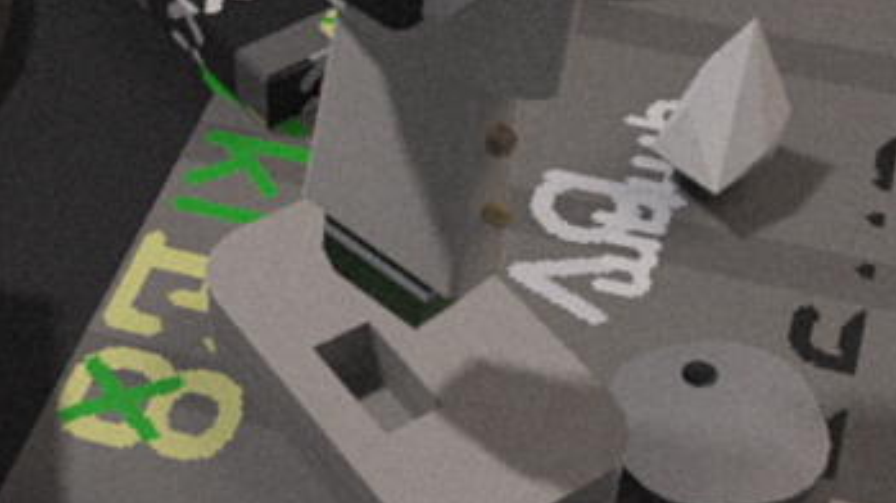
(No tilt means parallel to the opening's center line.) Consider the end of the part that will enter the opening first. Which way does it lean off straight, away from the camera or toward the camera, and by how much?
Toward the camera, 4.7°

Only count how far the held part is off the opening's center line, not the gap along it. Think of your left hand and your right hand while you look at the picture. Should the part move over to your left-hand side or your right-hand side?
It should move over to the left-hand side.

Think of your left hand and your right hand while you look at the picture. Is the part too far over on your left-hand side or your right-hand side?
It's too far over on the right-hand side.

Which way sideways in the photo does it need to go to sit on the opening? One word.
left

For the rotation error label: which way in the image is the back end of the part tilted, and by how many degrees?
Right, 4.1°

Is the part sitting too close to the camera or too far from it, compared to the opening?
Too close

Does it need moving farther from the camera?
Yes.

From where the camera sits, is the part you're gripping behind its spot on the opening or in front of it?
In front

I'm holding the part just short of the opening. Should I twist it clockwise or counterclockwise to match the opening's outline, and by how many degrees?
Clockwise, 11.8 degrees.

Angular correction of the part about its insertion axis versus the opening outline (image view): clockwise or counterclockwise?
clockwise

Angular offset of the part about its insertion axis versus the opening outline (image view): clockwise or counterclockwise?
counterclockwise
